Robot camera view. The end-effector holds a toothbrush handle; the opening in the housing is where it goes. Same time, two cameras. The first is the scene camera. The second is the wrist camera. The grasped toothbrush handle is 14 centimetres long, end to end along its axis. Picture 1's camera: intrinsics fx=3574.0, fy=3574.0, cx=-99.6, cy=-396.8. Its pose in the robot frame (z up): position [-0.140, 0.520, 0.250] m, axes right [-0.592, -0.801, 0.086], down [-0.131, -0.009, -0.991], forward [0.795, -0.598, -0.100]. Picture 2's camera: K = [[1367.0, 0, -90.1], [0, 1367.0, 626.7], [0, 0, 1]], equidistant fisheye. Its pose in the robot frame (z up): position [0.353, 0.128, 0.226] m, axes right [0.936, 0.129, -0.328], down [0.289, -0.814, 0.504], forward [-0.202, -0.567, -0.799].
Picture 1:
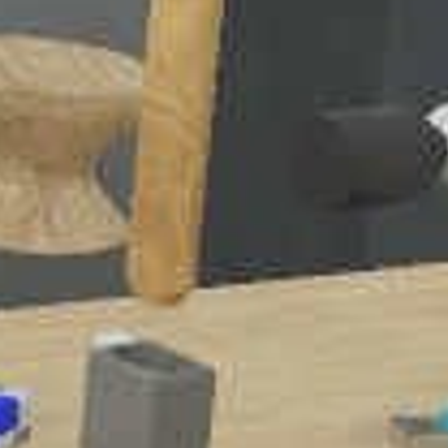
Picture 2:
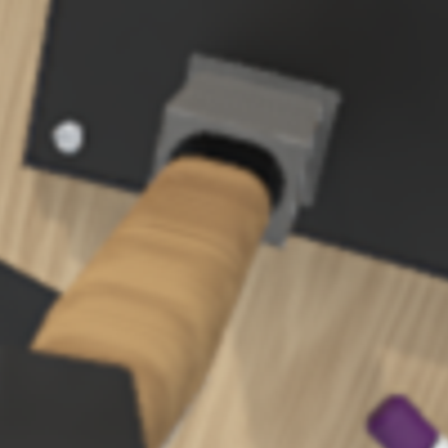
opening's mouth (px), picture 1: [152, 357]
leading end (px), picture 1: [158, 301]
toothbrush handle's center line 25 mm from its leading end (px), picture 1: [170, 169]
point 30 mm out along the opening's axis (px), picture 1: [167, 200]
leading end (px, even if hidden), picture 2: [214, 196]
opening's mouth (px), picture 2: [225, 178]
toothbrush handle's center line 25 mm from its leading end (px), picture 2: [185, 248]
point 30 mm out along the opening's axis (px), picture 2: [192, 234]
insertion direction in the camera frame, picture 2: [0.33, -0.50, 0.80]
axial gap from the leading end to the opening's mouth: 10.8 mm
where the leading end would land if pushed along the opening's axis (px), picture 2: [225, 178]
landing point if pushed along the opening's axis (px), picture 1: [152, 357]
